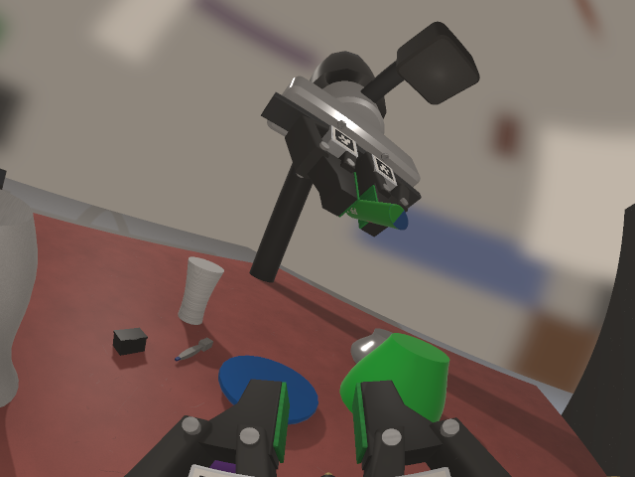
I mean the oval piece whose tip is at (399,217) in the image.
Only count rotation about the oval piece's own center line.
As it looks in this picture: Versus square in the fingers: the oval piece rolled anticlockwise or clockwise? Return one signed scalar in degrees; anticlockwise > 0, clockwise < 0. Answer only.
-18
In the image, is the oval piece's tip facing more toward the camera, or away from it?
Toward
